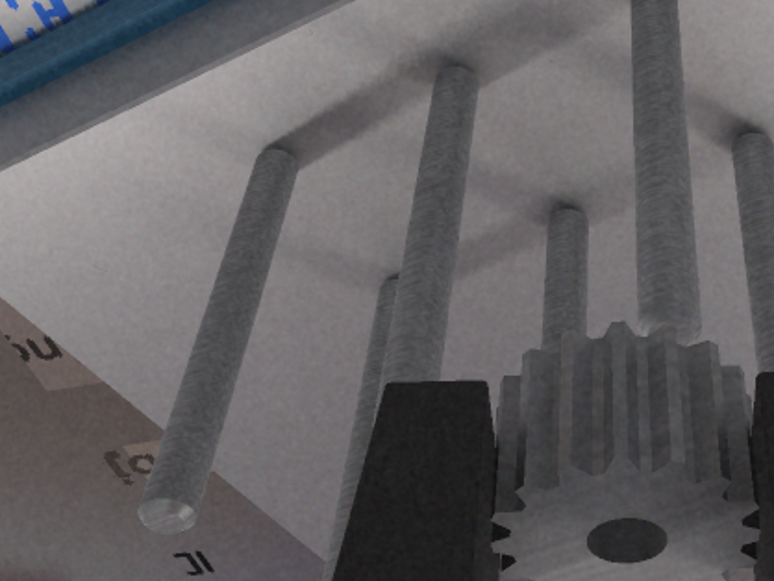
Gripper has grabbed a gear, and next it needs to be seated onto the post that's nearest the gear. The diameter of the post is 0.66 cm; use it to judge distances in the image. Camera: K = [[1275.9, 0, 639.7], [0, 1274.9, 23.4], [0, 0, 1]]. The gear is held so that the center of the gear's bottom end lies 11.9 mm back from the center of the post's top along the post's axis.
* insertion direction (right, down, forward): [-0.02, -0.58, 0.81]
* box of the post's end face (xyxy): [648, 321, 692, 350]
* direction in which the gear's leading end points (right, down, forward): [-0.03, -0.60, 0.80]
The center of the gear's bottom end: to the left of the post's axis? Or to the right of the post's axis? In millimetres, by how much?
left, 4.7 mm
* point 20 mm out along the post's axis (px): (679, 510)
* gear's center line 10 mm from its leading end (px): (626, 502)
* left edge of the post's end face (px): (648, 336)
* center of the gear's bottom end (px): (624, 405)
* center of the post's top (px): (670, 336)
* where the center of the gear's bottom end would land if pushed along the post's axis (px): (623, 306)
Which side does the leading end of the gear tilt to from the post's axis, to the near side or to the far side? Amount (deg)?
near side, 1°
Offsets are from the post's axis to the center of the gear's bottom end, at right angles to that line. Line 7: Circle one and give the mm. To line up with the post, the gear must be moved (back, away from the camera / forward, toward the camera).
Back, away from the camera, 4.6 mm
